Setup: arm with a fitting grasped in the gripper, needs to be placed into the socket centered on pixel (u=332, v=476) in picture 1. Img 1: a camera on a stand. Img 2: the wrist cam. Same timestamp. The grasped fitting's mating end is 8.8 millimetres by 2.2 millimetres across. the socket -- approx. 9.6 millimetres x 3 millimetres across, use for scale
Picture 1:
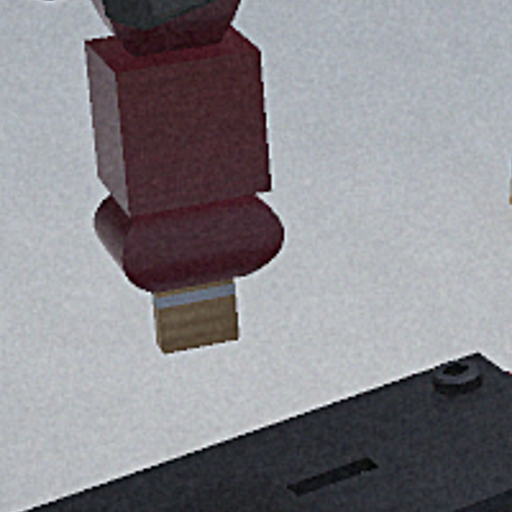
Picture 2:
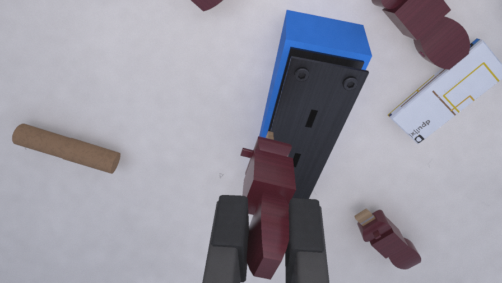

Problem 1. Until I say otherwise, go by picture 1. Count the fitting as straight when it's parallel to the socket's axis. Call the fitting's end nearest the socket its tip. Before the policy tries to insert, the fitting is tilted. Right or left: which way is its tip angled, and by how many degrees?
Left, 5 degrees

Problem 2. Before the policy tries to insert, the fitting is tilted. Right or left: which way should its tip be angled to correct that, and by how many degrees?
Right, 5 degrees

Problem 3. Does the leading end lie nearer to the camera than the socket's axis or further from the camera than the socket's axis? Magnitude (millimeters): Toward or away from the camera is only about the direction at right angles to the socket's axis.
Further, 14.8 mm

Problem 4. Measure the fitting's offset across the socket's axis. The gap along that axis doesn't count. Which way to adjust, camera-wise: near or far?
Near.

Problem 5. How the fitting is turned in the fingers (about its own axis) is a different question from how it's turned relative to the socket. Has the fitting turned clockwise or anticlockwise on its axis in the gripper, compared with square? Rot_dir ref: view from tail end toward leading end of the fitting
Clockwise

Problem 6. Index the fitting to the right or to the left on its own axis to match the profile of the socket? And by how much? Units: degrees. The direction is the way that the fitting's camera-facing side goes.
Right, 6°

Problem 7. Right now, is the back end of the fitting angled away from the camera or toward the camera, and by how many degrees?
Away from the camera, 2 degrees

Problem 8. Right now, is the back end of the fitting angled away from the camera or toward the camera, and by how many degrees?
Away from the camera, 2 degrees
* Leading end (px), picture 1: [198, 343]
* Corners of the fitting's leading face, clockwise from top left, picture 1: [159, 347], [232, 333], [237, 339], [164, 354]
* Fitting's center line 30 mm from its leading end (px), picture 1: [174, 82]
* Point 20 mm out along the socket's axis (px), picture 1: [303, 304]
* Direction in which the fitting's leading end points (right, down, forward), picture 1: [0.07, 0.96, 0.26]
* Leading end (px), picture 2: [267, 139]
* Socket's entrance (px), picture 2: [311, 118]
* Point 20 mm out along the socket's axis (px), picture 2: [315, 150]
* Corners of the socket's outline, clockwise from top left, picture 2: [311, 109], [318, 110], [311, 127], [304, 126]
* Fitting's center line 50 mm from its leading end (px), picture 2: [267, 243]
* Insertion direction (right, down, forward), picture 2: [0.06, -0.66, 0.75]
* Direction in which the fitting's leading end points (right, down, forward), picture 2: [0.05, -0.59, 0.81]
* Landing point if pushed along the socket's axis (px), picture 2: [268, 123]
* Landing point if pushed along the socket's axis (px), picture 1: [215, 433]

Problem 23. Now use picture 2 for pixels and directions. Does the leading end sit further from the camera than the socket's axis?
Yes
